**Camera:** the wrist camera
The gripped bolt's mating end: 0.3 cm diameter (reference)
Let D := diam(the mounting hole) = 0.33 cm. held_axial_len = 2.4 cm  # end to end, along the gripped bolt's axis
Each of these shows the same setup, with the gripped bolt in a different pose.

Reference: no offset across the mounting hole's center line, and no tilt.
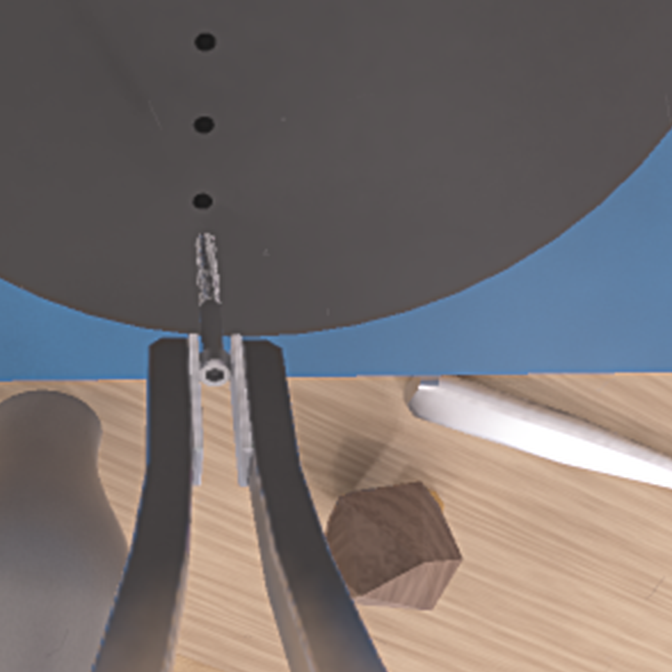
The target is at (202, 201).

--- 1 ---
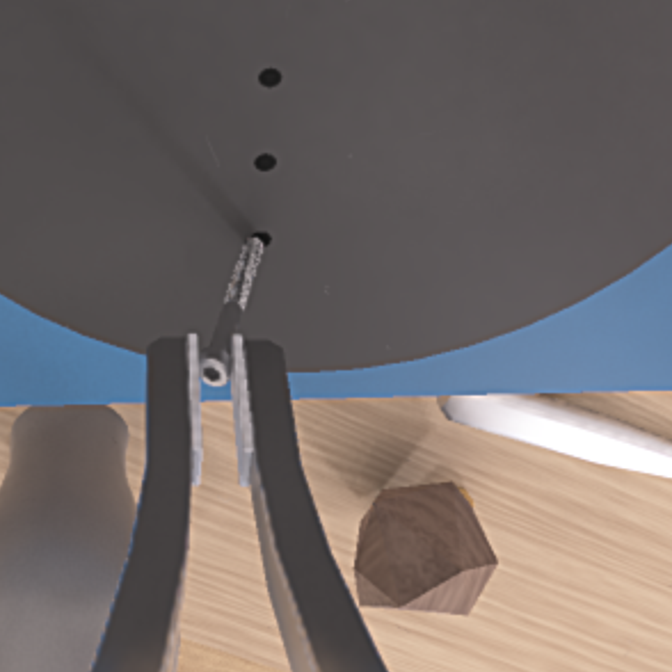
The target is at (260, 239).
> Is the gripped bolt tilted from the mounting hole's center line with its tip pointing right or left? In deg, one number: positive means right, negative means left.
18.7

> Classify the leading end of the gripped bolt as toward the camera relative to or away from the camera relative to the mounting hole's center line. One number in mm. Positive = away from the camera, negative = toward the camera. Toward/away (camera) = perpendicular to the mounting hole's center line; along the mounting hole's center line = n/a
0.2

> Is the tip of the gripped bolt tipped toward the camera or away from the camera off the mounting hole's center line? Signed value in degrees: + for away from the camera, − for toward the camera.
5.4
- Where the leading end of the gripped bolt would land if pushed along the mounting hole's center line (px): (253, 241)
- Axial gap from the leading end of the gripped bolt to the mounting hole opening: 0.6 mm

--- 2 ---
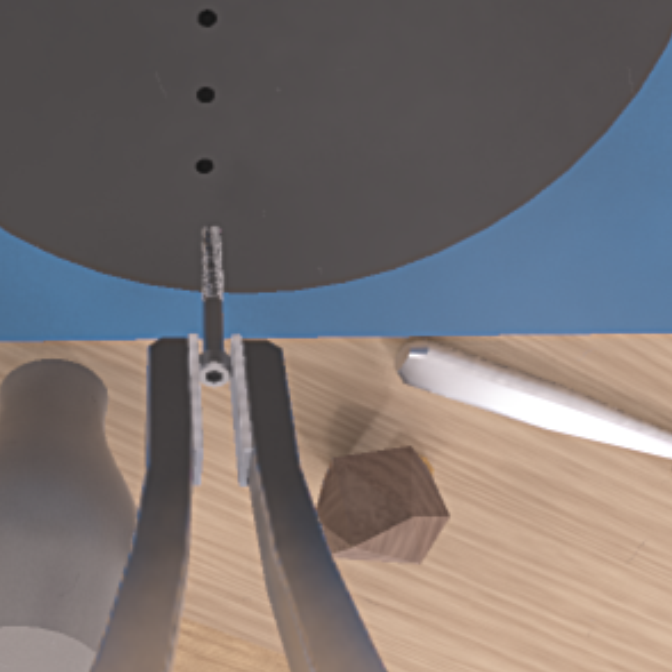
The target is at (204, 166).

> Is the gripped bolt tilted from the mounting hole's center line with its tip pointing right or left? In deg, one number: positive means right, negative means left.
2.6

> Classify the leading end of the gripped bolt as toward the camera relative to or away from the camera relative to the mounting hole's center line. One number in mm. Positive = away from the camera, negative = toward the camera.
-4.7

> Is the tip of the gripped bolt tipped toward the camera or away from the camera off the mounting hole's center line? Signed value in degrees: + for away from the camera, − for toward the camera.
-4.4
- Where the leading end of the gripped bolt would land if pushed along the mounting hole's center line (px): (204, 144)
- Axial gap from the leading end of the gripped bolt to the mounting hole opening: 22.0 mm

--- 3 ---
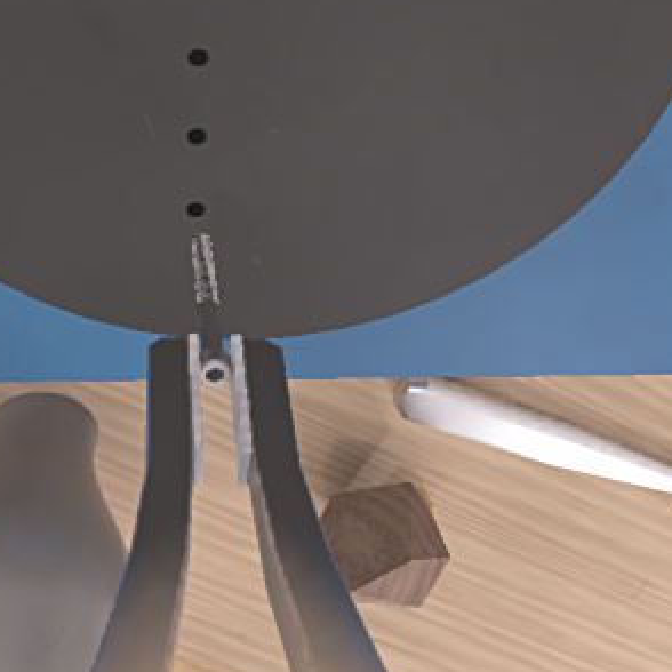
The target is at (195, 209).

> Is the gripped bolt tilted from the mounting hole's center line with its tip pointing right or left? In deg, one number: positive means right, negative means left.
-1.6

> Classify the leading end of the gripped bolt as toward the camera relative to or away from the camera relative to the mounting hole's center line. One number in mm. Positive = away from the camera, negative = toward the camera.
-5.4

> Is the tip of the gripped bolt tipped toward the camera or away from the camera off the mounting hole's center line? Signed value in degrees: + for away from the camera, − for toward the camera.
-0.2
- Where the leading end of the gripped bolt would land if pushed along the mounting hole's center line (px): (197, 183)
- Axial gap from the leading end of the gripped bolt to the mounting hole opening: 13.4 mm

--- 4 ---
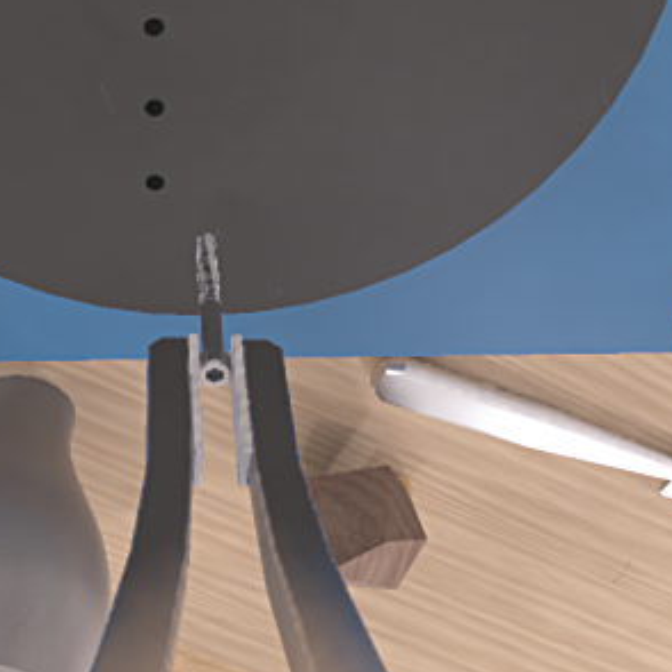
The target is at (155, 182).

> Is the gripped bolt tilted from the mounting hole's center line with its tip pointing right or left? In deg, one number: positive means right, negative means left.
0.1

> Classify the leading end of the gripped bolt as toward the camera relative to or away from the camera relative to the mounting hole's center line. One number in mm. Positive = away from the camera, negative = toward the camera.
-0.2

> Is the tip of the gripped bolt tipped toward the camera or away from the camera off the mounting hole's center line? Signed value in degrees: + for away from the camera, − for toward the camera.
-0.4
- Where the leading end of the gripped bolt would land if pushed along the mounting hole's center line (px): (201, 180)
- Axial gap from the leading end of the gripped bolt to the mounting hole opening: 14.0 mm
